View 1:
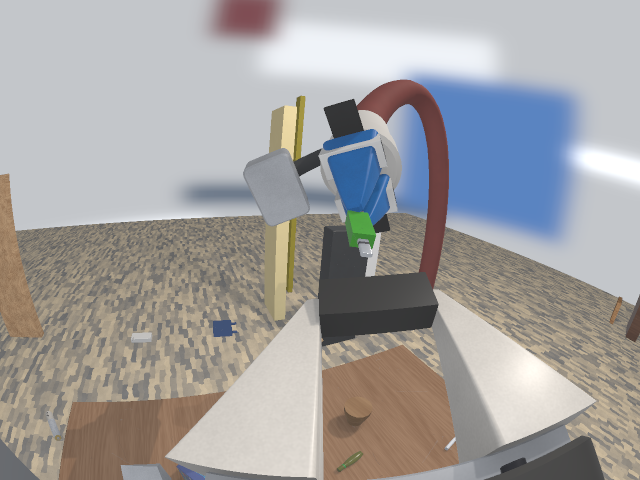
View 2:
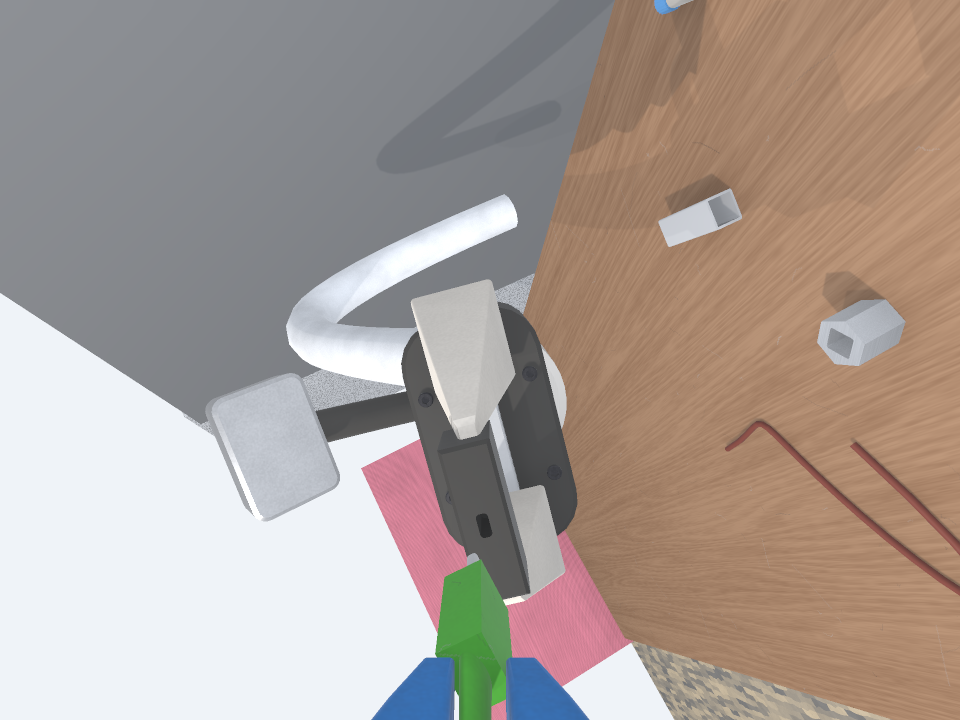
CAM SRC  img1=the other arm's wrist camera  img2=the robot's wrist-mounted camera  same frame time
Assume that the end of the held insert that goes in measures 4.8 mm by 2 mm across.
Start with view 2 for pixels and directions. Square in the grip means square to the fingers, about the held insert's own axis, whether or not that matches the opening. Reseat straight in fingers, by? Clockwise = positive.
+27°

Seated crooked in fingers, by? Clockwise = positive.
-27°

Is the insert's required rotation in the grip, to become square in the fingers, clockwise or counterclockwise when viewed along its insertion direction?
Clockwise

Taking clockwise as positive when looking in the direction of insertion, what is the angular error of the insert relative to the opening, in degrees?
-12°

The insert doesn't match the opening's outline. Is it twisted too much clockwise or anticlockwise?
anticlockwise

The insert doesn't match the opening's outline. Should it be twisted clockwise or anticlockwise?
clockwise

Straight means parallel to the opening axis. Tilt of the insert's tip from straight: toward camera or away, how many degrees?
Away, 2°

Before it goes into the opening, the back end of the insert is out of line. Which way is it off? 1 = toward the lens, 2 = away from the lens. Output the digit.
1

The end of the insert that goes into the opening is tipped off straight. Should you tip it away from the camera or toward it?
toward

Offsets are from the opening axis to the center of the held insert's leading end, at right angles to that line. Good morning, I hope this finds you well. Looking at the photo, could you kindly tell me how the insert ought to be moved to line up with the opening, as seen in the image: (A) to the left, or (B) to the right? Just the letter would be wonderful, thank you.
B

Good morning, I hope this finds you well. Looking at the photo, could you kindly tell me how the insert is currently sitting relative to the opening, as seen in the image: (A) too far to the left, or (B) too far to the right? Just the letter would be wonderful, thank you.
A
